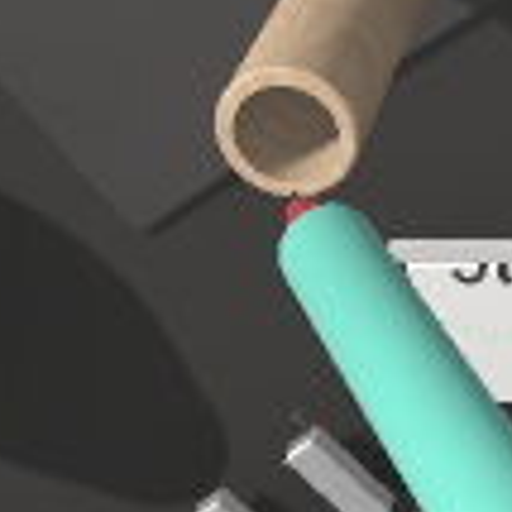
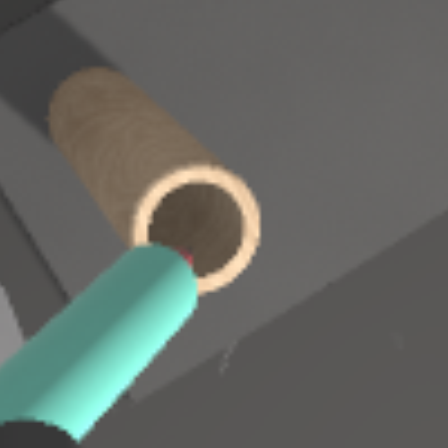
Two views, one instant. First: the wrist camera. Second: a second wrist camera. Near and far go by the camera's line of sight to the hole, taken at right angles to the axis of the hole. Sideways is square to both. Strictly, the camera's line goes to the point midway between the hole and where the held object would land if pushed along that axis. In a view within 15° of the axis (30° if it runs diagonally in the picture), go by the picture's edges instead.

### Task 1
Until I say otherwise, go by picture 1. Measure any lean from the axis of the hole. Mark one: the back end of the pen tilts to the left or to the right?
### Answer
right
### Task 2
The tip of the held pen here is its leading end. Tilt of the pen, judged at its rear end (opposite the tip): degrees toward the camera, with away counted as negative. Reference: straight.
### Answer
19°
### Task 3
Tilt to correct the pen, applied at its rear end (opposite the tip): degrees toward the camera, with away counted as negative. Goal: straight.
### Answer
-19°
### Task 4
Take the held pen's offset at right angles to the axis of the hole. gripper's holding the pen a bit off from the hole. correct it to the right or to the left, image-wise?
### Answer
to the left
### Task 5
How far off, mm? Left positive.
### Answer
-3 mm
